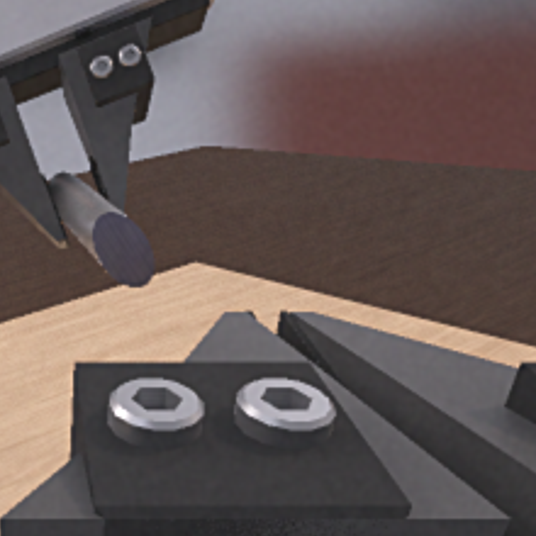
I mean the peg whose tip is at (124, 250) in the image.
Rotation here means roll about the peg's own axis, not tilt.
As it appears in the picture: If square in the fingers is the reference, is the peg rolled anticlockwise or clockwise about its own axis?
anticlockwise

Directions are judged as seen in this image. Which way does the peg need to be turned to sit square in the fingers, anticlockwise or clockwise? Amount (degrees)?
clockwise, 14°

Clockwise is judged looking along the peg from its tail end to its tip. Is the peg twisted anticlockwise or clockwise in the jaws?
clockwise

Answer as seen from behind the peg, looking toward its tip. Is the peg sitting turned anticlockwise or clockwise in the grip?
clockwise
